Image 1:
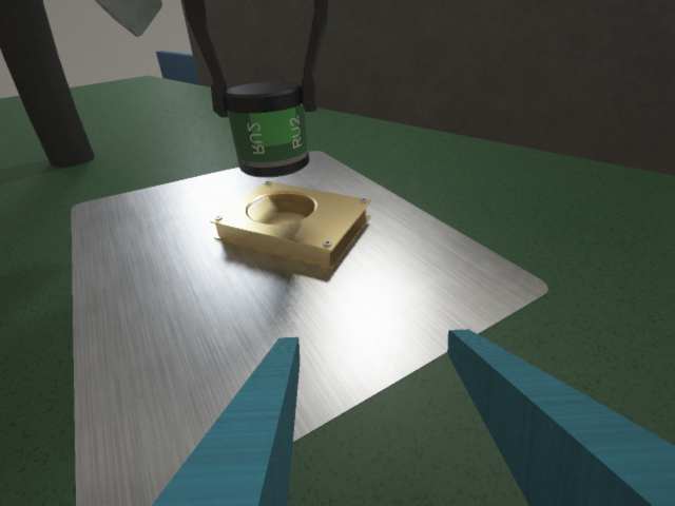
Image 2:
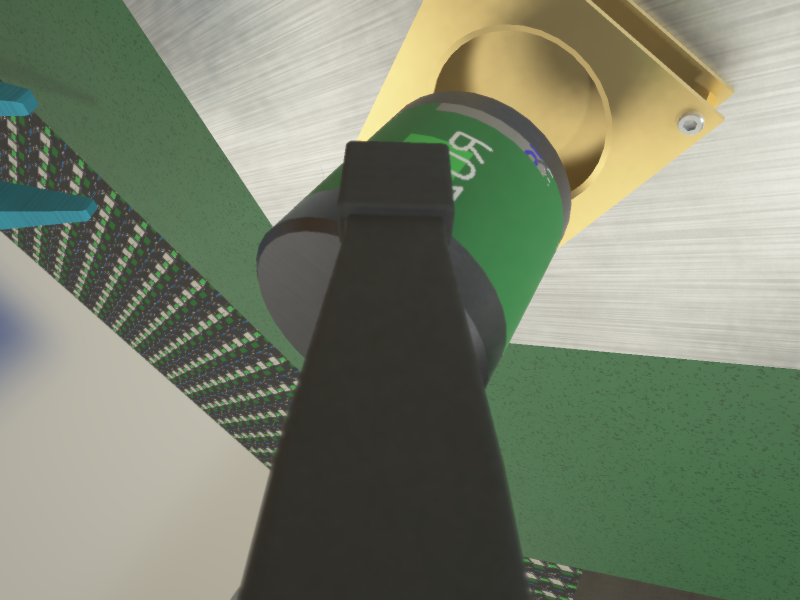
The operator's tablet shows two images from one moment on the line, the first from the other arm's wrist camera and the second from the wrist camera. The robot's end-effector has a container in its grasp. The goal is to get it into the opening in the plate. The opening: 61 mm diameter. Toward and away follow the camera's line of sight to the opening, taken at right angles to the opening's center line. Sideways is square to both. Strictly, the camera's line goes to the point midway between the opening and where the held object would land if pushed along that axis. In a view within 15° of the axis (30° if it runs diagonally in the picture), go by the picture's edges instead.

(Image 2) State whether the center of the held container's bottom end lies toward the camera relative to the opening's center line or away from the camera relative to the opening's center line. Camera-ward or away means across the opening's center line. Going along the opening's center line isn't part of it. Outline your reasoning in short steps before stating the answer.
Image 2: leading end at (470, 188), opening at (511, 127)
Image 1: leading end at (275, 165), opening at (281, 206)
Let g be the gap along the axis, d the offset away from image 2's camera, and s the offset to the right in image 2
s ≈ 2.0 mm
In image 2 it looks 19.8 mm out along the axis: 0.58 g + 0.81 d - 0.01 s = 19.8
In image 1 it looks 35.1 mm out along the axis: 0.89 g - 0.25 d + 0.38 s = 35.1
Solving: g = 37.8 mm, d = -2.6 mm
So: Toward
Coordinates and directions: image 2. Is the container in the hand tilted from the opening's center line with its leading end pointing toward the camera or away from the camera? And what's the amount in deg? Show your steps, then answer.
If it were straight, the container would be seen about 43° from end-on
It's seen about 40° from end-on
Its rear end leans 43 - 40 = 3° toward the camera, so its leading end points away from the camera
So: Away, 3°
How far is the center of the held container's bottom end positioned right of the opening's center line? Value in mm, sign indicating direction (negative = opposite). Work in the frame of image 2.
2.0
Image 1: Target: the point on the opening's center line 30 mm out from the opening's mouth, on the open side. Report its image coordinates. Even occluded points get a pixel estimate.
(277, 175)
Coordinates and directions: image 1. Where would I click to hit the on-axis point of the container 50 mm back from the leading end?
(265, 103)
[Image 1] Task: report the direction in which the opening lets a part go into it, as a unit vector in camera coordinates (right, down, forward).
[0.02, 0.82, 0.58]
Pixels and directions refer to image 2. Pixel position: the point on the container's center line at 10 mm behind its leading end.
(455, 207)
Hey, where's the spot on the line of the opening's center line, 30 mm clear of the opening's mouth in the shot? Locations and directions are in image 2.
(472, 175)
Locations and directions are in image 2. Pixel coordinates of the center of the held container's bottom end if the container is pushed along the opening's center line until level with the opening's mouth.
(520, 126)
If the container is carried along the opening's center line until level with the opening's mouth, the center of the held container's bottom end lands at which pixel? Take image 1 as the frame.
(280, 205)
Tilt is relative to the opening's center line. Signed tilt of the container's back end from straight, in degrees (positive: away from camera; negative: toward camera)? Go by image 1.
+2°
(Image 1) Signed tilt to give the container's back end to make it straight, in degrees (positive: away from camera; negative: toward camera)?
-2°
